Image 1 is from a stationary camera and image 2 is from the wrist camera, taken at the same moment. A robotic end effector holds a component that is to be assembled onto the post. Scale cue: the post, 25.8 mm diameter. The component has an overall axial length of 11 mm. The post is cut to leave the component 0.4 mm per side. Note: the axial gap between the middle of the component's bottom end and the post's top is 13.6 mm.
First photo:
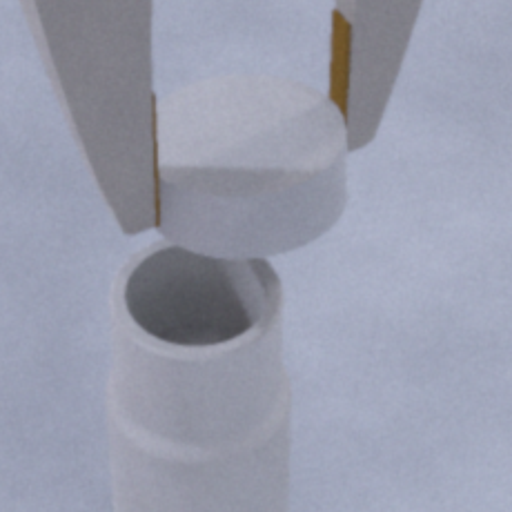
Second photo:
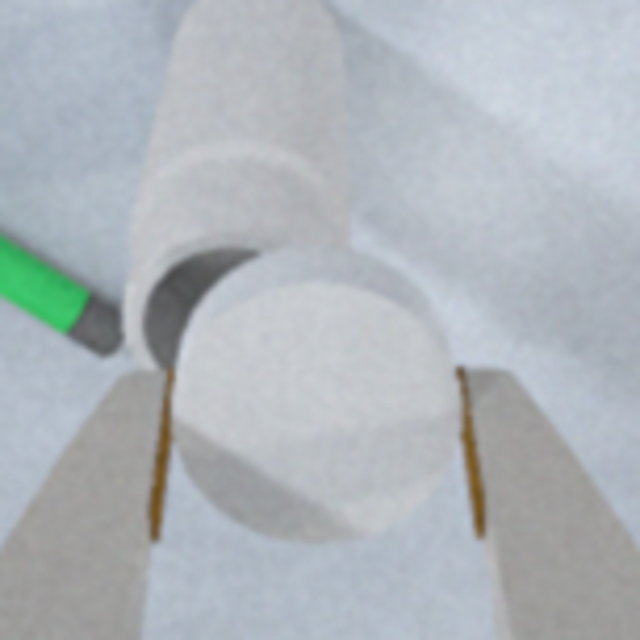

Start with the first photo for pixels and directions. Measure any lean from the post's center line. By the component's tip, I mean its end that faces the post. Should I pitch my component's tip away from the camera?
Yes.
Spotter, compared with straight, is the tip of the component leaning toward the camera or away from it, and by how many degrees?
Toward the camera, 7°
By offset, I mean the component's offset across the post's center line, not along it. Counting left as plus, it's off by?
-7.5 mm
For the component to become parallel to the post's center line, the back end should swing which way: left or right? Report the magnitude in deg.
4° right
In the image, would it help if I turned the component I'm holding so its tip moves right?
No
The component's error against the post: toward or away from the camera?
Away
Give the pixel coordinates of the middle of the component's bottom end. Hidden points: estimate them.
(246, 196)
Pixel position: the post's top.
(196, 293)
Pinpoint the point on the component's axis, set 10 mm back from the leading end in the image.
(242, 140)
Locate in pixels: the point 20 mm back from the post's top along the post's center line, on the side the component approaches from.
(194, 196)
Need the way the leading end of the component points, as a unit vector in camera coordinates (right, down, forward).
[0.01, 0.74, 0.68]
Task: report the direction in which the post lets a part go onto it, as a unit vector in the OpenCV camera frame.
[-0.06, 0.65, 0.76]
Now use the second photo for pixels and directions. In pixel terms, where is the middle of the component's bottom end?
(315, 373)
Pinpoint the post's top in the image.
(232, 327)
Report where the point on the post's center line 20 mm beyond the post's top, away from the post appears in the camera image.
(224, 423)
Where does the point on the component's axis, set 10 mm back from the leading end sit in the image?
(316, 413)
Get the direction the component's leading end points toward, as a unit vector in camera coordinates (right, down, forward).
[-0.07, -0.41, 0.91]
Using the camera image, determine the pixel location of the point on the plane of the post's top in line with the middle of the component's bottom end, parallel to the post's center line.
(315, 310)
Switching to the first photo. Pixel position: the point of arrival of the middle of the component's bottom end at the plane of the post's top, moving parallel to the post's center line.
(246, 261)
